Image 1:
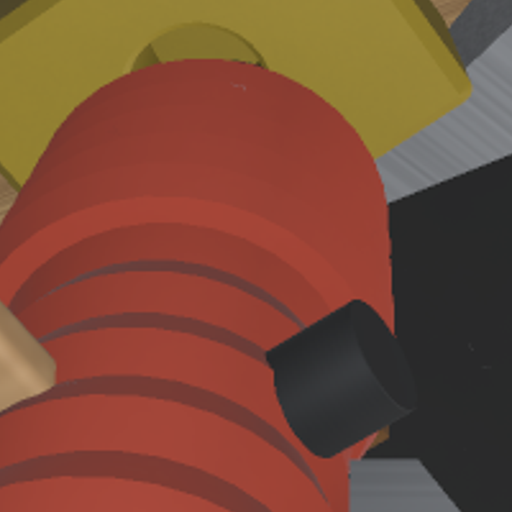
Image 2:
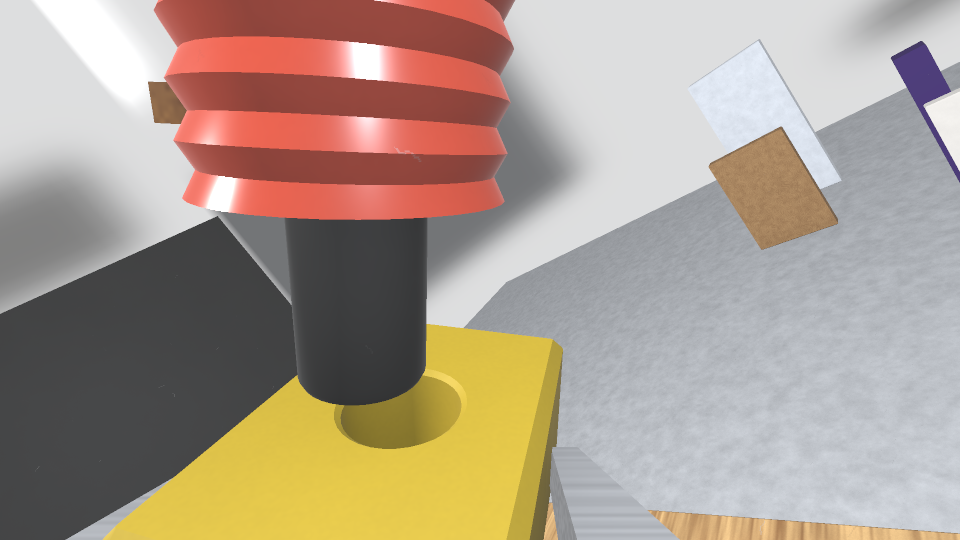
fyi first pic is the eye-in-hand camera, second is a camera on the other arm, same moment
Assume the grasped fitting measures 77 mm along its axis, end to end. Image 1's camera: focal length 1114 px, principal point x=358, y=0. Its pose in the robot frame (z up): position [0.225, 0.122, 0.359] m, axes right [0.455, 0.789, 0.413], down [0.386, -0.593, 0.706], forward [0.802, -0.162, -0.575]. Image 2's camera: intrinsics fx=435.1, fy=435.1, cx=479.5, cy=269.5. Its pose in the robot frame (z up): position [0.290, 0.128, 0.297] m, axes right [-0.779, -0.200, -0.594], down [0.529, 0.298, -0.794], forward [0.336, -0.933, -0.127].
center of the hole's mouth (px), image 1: x=197, y=94
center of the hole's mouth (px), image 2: x=402, y=402
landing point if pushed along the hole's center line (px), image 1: x=236, y=100
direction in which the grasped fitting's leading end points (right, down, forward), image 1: [-0.01, -0.31, 0.95]
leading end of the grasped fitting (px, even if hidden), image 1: x=234, y=123
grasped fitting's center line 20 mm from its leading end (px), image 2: x=359, y=223
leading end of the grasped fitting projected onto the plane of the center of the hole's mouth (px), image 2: x=368, y=413

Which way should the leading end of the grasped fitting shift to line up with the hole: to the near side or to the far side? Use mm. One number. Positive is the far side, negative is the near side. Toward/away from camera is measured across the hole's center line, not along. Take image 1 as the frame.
-0.2

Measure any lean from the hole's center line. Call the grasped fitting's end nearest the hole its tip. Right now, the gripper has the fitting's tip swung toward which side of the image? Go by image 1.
Right

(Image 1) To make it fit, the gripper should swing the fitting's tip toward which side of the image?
Left
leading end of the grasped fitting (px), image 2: x=364, y=371

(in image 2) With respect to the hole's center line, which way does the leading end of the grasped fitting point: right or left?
left

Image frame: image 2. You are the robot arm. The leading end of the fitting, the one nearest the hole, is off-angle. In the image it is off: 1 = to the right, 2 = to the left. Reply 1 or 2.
2

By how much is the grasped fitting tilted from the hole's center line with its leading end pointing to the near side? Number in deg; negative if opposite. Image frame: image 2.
1.4
